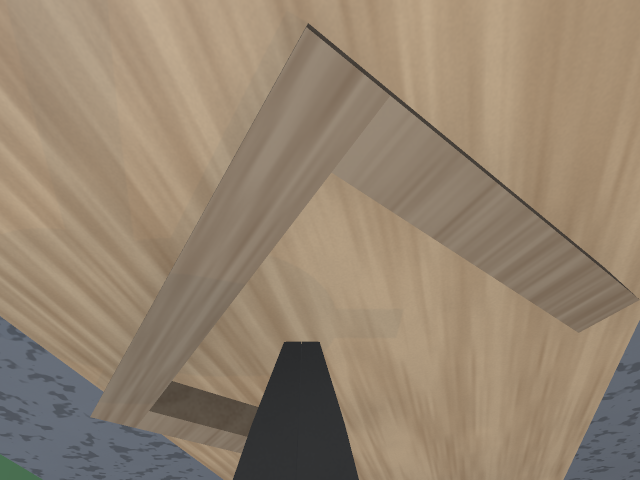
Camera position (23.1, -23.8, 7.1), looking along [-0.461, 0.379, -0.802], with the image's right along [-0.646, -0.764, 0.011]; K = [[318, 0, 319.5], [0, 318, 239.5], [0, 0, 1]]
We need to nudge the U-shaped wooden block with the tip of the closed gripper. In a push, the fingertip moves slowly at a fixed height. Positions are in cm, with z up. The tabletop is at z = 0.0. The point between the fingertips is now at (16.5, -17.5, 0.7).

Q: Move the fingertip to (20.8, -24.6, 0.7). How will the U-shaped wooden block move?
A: It slides along with almost no turn.
